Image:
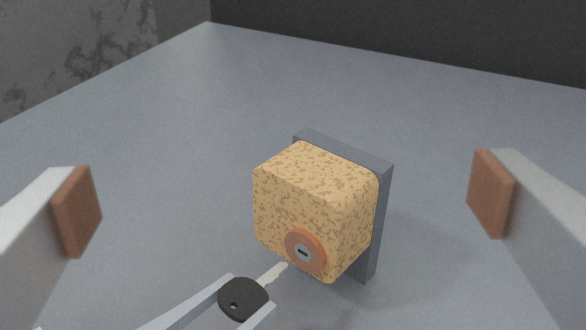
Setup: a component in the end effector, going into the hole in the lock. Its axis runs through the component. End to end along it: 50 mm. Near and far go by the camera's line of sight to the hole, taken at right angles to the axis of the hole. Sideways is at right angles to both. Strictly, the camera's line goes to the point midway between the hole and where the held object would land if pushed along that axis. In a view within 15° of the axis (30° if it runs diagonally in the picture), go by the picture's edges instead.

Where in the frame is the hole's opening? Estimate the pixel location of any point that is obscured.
(302, 252)
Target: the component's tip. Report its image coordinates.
(286, 264)
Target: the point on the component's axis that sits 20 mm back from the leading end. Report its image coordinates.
(264, 282)
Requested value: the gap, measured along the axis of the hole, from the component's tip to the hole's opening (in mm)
15.4
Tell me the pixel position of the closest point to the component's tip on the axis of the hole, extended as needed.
(286, 267)
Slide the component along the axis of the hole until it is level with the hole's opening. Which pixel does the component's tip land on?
(303, 249)
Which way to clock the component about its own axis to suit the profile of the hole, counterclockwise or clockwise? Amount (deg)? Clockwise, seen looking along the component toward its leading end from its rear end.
Unclear from this view: somewhere between 3° clockwise and 33° counterclockwise. I'd look again from closer, or from another side.
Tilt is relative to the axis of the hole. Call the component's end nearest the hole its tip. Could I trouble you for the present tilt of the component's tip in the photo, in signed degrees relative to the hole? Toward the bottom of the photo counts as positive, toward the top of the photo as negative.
+2°
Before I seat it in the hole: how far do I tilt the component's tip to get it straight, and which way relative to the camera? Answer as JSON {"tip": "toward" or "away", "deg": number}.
{"tip": "toward", "deg": 7}
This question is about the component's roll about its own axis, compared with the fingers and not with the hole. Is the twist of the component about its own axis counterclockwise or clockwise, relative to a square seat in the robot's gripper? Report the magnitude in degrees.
Hard to tell from this view: probably between 31° clockwise and 5° counterclockwise. I'd look again from closer, or from another side.
